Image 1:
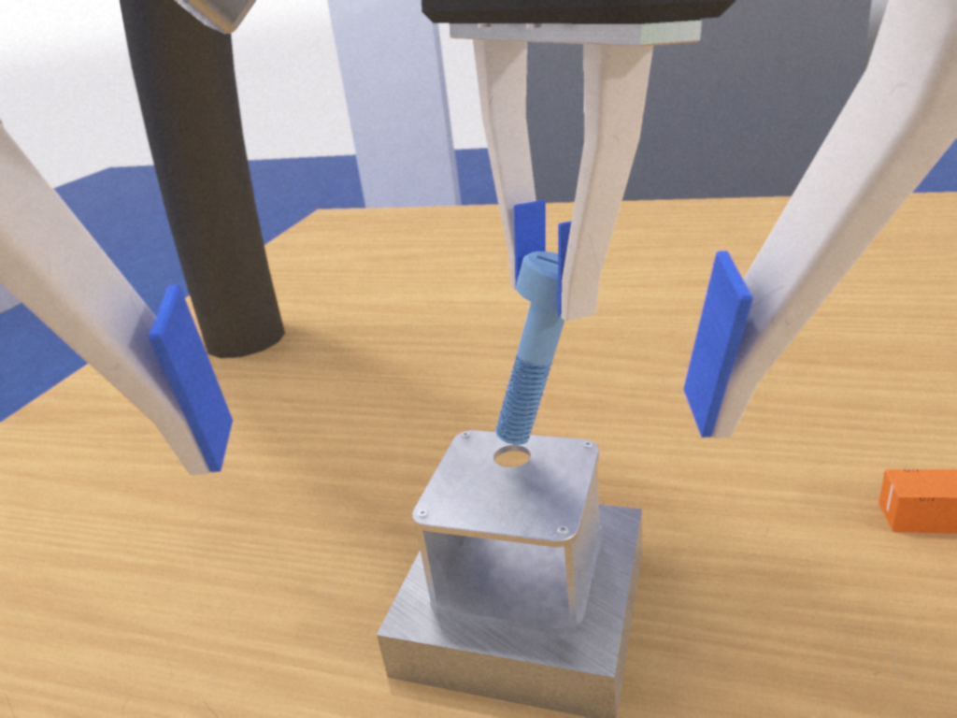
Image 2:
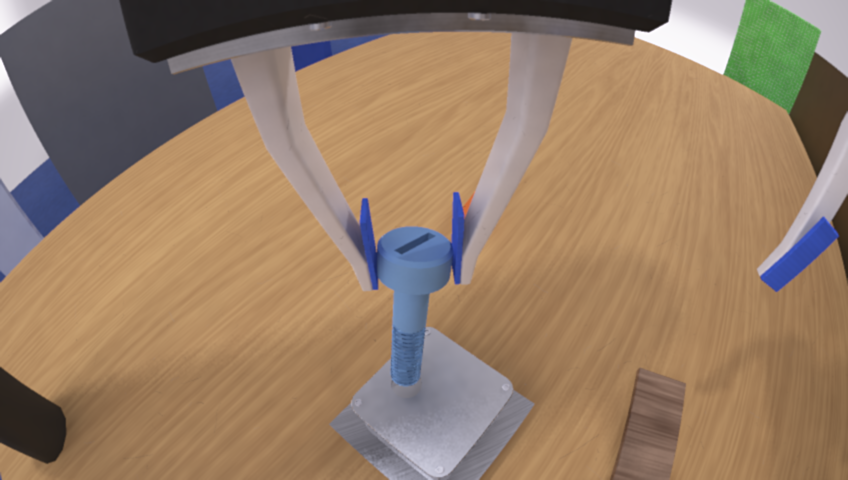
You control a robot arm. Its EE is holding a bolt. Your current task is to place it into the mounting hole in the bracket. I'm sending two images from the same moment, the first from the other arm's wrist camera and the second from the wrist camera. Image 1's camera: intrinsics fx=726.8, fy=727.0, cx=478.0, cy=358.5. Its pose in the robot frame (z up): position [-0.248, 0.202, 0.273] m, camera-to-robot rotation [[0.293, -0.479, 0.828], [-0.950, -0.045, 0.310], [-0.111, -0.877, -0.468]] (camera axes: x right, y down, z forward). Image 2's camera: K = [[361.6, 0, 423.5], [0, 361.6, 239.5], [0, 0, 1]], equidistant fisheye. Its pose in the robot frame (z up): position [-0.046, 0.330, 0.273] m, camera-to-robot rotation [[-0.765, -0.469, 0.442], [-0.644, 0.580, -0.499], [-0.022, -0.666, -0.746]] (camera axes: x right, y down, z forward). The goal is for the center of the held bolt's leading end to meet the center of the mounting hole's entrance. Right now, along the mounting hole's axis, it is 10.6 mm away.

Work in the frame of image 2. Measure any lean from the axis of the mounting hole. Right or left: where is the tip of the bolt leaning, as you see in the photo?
left
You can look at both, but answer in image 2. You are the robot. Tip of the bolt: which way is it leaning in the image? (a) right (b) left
b
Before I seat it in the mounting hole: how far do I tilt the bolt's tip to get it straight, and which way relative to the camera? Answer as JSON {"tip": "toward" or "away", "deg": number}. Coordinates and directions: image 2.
{"tip": "away", "deg": 17}
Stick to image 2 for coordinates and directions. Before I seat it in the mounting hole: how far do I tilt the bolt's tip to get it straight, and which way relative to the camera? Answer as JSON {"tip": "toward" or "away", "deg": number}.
{"tip": "away", "deg": 17}
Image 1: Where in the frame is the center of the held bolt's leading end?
(511, 435)
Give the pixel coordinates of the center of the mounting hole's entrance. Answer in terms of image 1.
(511, 455)
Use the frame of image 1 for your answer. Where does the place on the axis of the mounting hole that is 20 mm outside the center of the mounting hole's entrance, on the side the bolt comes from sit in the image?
(507, 418)
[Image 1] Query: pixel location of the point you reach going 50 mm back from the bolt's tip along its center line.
(540, 336)
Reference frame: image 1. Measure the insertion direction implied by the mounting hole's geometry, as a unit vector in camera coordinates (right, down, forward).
[0.11, 0.88, 0.47]
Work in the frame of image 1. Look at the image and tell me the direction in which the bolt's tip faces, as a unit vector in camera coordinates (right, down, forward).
[-0.22, 0.87, 0.44]
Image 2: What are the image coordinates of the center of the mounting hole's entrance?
(406, 383)
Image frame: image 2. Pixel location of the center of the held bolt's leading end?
(405, 375)
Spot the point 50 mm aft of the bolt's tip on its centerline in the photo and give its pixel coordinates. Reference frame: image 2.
(410, 305)
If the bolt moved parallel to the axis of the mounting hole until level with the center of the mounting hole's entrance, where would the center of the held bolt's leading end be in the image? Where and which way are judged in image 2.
(406, 382)
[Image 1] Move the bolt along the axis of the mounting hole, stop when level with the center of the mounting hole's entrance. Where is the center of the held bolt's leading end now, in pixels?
(514, 455)
